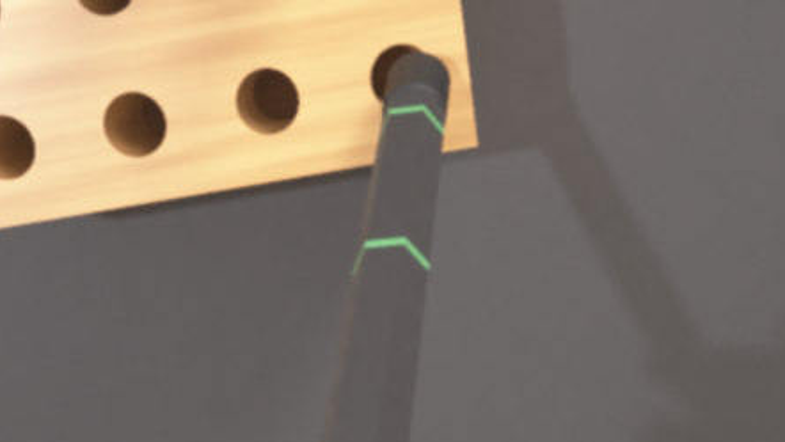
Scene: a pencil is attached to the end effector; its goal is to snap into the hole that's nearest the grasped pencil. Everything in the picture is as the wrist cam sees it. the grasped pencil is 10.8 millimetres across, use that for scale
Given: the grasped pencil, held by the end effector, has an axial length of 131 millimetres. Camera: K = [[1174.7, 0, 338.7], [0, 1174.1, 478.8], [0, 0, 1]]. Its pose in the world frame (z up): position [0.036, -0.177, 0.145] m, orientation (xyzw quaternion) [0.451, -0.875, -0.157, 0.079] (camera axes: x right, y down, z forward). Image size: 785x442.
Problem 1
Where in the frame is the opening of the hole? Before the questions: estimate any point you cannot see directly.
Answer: [402, 77]
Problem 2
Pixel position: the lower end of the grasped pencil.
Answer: [419, 79]
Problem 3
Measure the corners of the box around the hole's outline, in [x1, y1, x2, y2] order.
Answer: [369, 43, 434, 111]
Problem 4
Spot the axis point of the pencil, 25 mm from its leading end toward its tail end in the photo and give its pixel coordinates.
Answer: [408, 154]
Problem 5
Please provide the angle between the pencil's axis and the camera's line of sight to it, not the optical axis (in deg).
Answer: 27
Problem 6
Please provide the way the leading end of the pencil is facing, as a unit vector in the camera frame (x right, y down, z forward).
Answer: [0.12, -0.71, 0.69]
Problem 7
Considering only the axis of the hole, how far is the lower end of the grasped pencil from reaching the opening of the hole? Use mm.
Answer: Hard to tell when looking along the axis: about 0 to 22 mm. A side view would settle it.
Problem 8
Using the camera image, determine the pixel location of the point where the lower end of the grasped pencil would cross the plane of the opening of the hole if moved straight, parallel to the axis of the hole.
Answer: [418, 78]
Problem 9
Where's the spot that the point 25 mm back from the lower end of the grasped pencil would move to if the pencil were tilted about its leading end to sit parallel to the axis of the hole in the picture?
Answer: [429, 83]
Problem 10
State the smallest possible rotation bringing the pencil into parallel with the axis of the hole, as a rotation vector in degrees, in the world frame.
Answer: [20, 17, 0]
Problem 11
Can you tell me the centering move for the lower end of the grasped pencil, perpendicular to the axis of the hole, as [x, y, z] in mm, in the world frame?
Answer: [1.8, 2.3, 0.0]
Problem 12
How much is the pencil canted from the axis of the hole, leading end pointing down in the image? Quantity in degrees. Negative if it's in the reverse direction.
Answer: -25
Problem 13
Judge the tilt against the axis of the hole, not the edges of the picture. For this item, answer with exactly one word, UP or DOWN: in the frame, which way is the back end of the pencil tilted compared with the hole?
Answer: DOWN
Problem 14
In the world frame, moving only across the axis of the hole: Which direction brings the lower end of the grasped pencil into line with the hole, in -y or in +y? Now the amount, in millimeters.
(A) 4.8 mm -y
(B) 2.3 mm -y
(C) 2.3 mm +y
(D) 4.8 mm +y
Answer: C
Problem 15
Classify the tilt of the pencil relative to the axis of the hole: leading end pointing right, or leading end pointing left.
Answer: Right
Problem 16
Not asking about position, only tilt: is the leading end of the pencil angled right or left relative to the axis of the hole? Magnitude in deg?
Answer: 7° right
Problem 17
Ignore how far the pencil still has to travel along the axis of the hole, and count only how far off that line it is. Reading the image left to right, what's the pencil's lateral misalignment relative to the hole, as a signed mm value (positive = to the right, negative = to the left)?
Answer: +2.9 mm
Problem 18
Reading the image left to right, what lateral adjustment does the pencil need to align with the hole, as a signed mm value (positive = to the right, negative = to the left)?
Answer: -2.9 mm
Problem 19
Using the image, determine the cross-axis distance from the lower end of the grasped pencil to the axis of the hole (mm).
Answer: 2.9
